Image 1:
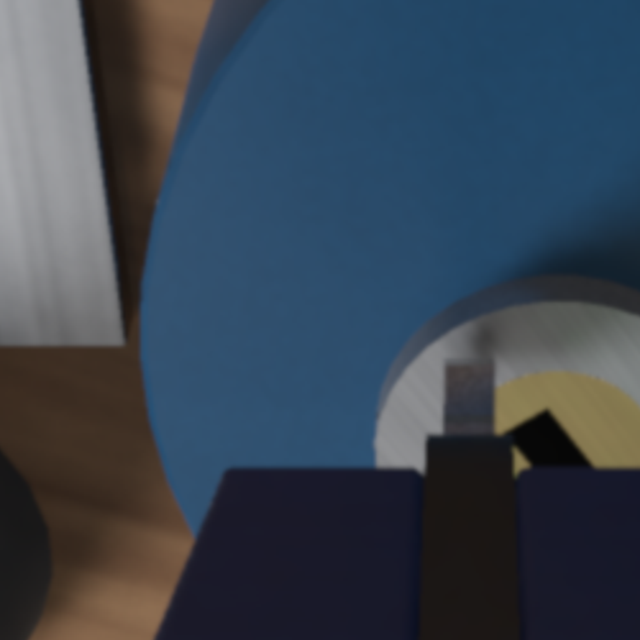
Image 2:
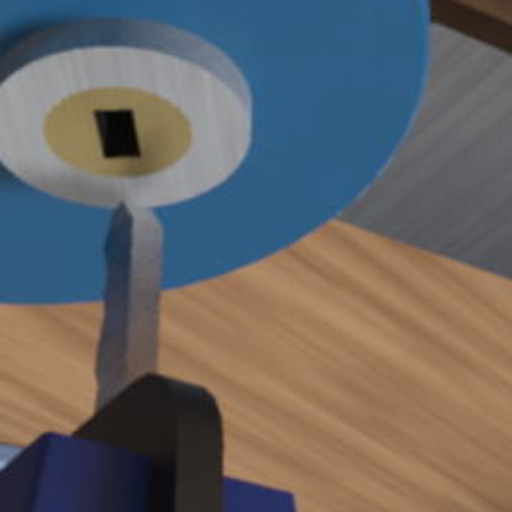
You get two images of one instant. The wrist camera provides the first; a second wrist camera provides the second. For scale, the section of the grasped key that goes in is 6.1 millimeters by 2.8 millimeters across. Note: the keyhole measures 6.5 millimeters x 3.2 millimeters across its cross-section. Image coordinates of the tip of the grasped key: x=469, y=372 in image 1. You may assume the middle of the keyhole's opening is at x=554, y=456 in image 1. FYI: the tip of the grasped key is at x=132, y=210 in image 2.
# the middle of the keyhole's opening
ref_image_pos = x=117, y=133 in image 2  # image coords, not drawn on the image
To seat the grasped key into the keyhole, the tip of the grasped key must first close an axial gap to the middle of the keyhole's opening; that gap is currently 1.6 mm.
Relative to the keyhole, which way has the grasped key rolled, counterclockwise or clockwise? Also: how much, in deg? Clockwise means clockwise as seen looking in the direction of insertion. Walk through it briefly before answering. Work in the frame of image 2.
Across its tip, its midline runs from x=118, y=205 to x=147, y=215
Matched to the keyhole, that would run from x=116, y=211 to x=148, y=209
So it's rolled about 34° clockwise
So: 34° clockwise

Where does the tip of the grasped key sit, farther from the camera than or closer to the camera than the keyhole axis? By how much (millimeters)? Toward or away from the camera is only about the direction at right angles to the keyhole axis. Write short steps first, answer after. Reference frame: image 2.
Image 2: tip at x=132, y=210, keyhole at x=117, y=133
Image 1: tip at x=469, y=372, keyhole at x=554, y=456
Let g be the gap along the axis, d the offset away from image 2's camera, and s the offset to the right in image 2
s ≈ 1.5 mm
In image 2 it looks 6.3 mm out along the axis: 0.8 g + 0.6 d = 6.3
In image 1 it looks -5.0 mm out along the axis: 0.58 g - 0.75 d + 0.3 s = -5.0
Solving: g = 1.5 mm, d = 8.5 mm
So: 8.5 mm farther

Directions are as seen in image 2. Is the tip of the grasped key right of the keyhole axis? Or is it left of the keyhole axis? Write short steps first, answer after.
Tip at x=132, y=210, keyhole at x=117, y=133
Gap along the axis ≈ 1.6 mm
Pushed straight in, it lands at x=133, y=194
Its miss has a component of 18.5 px right
Scale that way ≈ 12.07 px/mm
Offset = 18.5 / 12.07 = 1.5 mm
So: Right
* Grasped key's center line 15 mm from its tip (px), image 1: x=469, y=536
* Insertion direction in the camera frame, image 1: [0.00, -0.63, 0.78]
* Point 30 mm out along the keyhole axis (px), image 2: x=99, y=475
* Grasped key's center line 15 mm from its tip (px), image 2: x=125, y=366
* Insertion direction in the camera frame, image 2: [0.04, -0.89, 0.45]
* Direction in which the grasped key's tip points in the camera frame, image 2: [0.04, -0.89, 0.45]
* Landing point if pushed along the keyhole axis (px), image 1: x=469, y=357

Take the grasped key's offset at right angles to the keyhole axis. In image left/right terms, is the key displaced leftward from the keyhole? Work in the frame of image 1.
Yes

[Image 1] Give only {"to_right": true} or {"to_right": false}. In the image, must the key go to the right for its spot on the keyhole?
{"to_right": true}
